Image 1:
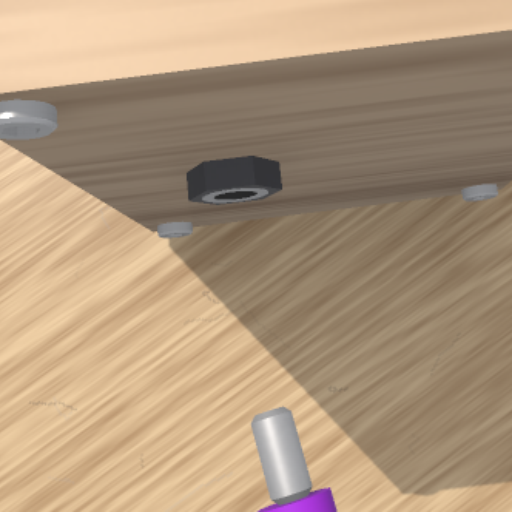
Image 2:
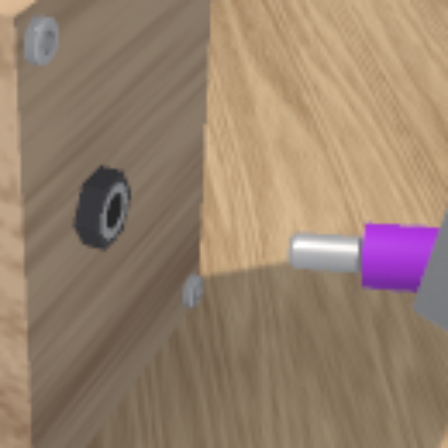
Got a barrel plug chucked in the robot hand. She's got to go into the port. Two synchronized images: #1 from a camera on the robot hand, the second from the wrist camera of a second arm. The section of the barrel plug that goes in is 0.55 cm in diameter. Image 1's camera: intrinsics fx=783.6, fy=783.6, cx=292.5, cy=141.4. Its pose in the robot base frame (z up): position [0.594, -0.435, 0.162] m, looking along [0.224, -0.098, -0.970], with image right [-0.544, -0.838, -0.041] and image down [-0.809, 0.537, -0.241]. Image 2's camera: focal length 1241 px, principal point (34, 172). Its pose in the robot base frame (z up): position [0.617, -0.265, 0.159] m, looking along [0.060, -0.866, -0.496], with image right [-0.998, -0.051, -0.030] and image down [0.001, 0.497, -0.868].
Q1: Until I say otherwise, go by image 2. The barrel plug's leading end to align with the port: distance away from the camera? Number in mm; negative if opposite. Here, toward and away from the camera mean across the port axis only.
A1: -1.3
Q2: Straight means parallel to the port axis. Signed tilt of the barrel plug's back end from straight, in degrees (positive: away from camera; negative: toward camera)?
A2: +5°
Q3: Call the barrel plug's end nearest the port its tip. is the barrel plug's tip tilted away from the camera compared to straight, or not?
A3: no
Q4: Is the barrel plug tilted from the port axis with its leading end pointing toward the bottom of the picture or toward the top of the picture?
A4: down
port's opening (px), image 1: (235, 195)
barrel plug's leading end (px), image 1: (269, 411)
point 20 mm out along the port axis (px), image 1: (250, 342)
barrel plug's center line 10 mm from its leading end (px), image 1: (291, 491)
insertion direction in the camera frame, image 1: [-0.12, -0.96, 0.24]
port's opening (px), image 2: (114, 211)
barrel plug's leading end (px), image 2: (290, 249)
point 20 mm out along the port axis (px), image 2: (231, 241)
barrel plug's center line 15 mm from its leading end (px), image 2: (393, 257)
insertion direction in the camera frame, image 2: [-0.87, -0.22, 0.44]
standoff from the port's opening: 28.8 mm
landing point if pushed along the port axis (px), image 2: (118, 205)
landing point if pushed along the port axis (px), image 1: (246, 193)
